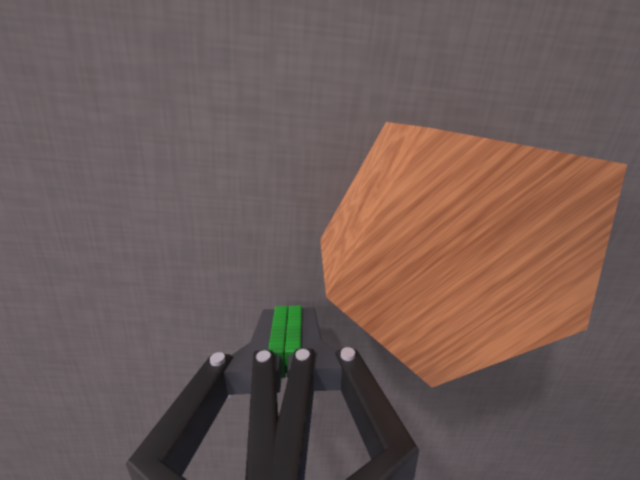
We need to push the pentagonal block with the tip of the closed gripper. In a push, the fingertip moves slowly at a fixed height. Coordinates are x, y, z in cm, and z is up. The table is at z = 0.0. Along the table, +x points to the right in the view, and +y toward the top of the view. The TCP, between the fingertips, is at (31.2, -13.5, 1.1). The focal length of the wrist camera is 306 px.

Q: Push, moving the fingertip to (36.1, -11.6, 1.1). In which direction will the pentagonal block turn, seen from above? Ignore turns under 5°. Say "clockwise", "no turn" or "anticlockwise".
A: anticlockwise

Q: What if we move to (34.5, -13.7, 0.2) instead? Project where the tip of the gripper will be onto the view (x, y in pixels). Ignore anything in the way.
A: (361, 308)

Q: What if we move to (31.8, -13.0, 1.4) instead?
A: (302, 312)

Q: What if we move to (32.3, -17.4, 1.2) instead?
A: (313, 385)

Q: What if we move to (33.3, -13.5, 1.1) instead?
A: (336, 316)

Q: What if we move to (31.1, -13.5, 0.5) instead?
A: (287, 309)

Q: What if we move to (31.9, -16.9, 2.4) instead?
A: (305, 402)
